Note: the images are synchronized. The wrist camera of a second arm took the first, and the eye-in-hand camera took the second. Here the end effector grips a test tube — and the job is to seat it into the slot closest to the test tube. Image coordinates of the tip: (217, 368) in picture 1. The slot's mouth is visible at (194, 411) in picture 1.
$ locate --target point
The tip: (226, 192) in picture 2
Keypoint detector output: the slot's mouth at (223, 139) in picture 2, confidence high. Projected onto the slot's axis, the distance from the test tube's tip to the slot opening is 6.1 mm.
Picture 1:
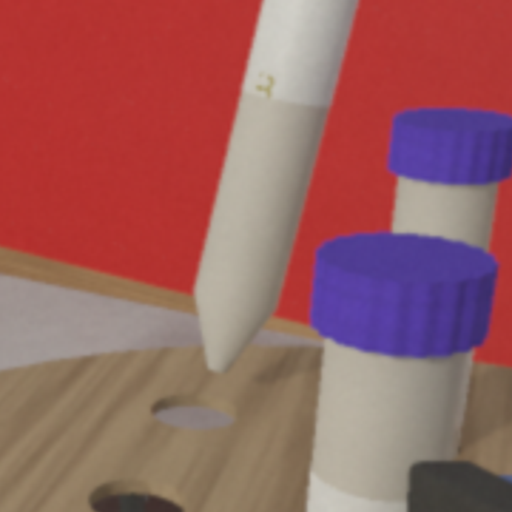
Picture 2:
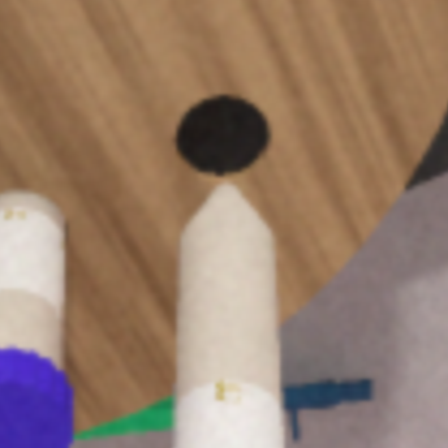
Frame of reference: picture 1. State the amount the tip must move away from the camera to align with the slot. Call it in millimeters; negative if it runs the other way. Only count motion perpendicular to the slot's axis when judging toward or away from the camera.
-4.6
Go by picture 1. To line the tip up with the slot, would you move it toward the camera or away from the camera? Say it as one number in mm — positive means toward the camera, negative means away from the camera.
4.6
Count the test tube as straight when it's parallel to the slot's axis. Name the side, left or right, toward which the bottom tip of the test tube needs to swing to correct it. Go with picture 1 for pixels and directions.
right
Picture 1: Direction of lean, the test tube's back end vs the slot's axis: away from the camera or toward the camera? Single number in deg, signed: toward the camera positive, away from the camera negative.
-6
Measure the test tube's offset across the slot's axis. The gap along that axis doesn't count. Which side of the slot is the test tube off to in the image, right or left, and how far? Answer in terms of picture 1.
Right, 3.4 mm
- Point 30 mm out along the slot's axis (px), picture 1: (205, 239)
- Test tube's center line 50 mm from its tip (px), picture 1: (293, 70)
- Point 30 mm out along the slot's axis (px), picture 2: (241, 239)
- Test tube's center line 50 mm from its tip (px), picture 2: (228, 444)
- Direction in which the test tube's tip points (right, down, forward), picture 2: [0.01, -0.71, 0.70]
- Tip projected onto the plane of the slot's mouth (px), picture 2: (222, 173)
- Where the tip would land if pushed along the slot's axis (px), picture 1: (215, 401)
